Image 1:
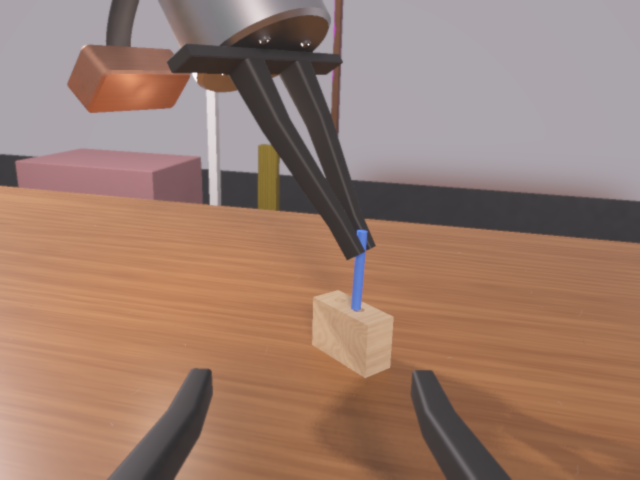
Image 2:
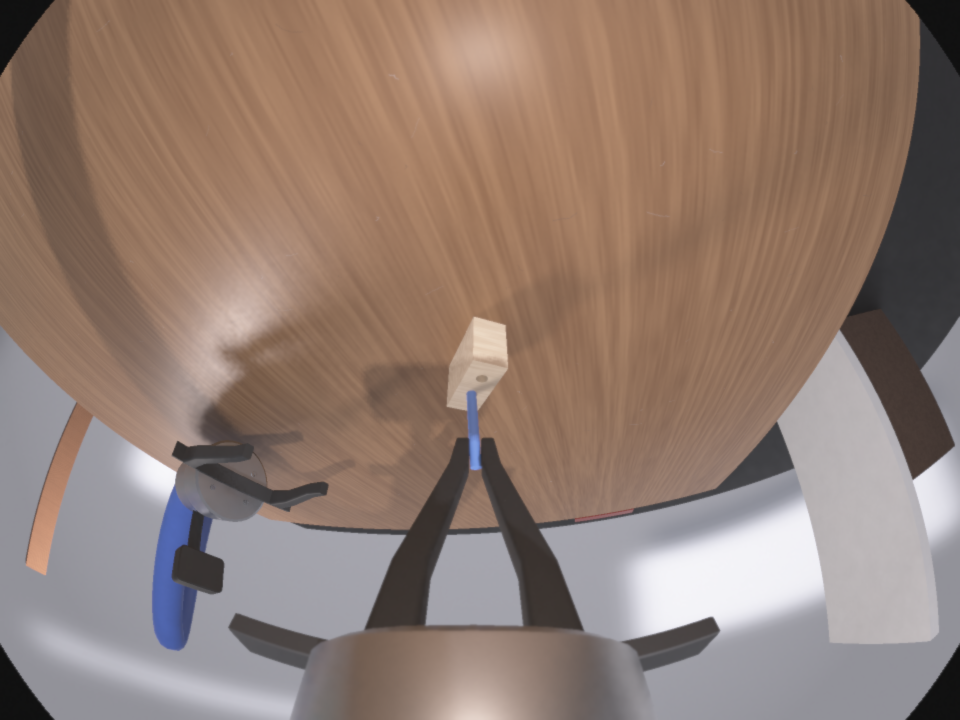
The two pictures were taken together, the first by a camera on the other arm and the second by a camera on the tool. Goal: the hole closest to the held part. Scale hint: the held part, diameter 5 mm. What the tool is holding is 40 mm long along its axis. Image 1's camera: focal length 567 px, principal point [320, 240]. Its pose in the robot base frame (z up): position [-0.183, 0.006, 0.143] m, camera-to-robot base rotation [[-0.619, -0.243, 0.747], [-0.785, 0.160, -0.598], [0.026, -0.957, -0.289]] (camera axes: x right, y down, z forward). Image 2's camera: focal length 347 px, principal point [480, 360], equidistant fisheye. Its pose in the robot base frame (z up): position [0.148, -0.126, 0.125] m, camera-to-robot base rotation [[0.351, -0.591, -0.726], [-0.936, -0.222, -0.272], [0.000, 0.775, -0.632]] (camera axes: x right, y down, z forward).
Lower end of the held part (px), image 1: [355, 308]
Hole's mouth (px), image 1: [358, 309]
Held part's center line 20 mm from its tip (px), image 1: [359, 270]
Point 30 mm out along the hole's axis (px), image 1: [361, 253]
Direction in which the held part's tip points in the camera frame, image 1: [-0.06, 0.97, 0.24]
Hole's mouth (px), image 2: [471, 394]
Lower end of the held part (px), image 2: [471, 393]
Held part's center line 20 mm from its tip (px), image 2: [473, 428]
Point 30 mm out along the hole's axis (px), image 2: [471, 448]
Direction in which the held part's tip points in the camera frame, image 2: [-0.06, -0.77, 0.63]
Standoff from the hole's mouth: 0.3 mm
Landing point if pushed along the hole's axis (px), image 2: [471, 392]
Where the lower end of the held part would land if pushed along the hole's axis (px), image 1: [355, 309]
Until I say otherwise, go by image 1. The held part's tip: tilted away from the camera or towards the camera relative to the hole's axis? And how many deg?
3 degrees towards
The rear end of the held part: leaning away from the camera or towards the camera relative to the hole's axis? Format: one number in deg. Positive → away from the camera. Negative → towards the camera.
3
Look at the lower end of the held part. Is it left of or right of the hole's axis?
Left
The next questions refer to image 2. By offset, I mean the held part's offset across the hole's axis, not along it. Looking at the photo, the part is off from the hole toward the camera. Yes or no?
Yes
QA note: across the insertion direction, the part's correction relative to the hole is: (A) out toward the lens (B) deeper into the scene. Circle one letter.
B
